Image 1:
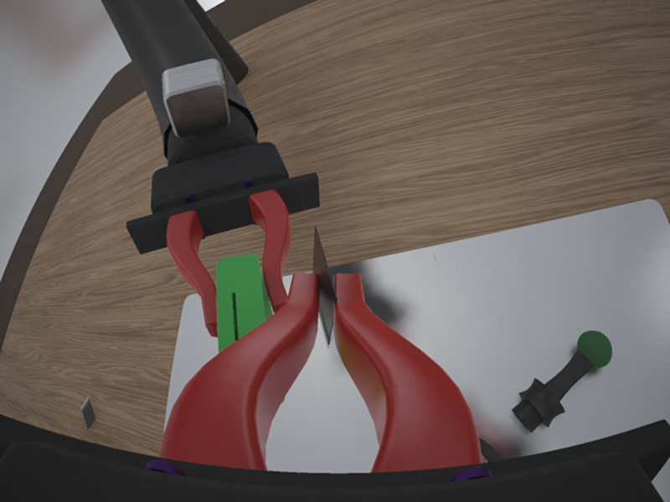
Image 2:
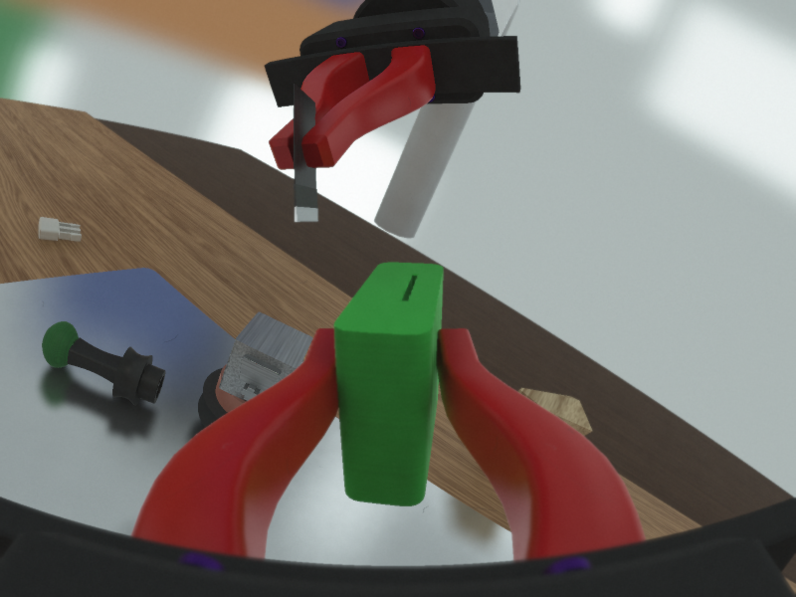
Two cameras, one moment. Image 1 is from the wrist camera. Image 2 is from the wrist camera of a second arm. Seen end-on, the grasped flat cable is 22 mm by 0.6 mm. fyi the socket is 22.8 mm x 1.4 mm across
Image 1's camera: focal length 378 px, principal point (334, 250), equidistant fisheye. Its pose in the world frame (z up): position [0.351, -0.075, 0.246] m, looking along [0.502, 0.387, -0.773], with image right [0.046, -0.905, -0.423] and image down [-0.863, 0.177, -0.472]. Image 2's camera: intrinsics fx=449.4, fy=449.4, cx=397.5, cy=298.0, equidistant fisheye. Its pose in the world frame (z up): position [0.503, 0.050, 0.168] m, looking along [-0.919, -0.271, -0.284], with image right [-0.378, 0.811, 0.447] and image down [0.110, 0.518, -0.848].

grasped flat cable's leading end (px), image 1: (320, 318)
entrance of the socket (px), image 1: (235, 315)
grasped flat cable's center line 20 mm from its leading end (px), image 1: (322, 292)
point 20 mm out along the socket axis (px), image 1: (222, 286)
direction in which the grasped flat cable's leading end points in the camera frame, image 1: [-0.07, 0.55, 0.83]
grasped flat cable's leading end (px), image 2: (307, 221)
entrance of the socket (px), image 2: (410, 286)
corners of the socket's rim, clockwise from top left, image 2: (412, 274), (417, 274), (407, 300), (401, 300)
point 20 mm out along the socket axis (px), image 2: (411, 205)
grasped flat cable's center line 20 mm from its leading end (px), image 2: (305, 152)
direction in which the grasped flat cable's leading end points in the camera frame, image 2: [0.02, 0.98, 0.17]
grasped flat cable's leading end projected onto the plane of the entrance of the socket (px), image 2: (309, 266)
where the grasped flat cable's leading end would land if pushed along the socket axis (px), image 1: (321, 337)

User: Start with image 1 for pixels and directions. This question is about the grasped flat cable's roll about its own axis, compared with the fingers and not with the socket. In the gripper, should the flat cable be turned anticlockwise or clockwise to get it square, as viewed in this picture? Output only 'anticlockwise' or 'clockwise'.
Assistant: clockwise

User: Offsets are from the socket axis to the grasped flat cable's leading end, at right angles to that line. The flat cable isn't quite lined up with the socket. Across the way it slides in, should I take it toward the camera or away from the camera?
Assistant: away

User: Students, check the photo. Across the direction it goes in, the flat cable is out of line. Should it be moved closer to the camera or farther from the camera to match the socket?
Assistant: Farther

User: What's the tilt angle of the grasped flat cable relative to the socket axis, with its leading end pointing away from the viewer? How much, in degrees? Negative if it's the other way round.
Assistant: +8

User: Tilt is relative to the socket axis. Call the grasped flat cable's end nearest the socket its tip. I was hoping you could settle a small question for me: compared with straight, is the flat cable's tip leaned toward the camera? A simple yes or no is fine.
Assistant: No

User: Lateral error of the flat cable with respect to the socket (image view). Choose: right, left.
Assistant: Right

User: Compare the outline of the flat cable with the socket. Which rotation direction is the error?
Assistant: Counterclockwise

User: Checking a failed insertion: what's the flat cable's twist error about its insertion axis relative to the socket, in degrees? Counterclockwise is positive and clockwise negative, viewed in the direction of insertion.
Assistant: 4°

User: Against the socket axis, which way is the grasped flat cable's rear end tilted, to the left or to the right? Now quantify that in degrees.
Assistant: 2° right

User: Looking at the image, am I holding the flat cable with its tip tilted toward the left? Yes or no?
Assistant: Yes

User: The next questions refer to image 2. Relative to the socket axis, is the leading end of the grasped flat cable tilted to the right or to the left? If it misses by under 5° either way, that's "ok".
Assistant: ok
